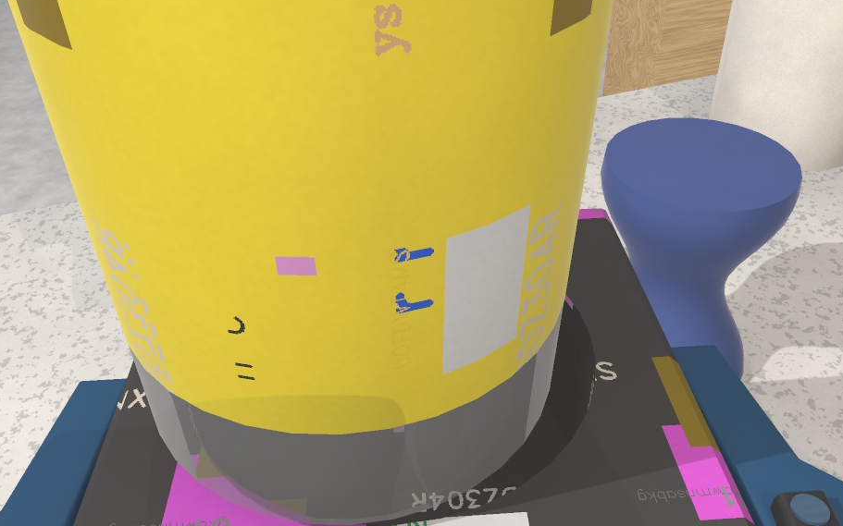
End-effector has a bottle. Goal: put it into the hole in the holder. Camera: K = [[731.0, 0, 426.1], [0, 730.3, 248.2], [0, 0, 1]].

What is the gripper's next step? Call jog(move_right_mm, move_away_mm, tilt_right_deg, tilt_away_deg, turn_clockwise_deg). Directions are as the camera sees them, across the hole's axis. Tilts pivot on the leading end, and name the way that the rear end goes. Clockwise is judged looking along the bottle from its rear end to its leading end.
jog(5.9, 3.9, -1, 2, 0)
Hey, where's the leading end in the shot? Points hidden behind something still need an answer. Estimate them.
(354, 355)
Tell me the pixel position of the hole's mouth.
(391, 345)
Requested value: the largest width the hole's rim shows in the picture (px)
410 px
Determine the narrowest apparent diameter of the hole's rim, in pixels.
291 px
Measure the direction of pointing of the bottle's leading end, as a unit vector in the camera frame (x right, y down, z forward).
[-0.01, 0.79, 0.62]
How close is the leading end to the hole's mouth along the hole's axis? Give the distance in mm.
2.3 mm
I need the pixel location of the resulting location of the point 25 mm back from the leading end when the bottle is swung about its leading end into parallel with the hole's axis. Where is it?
(341, 223)
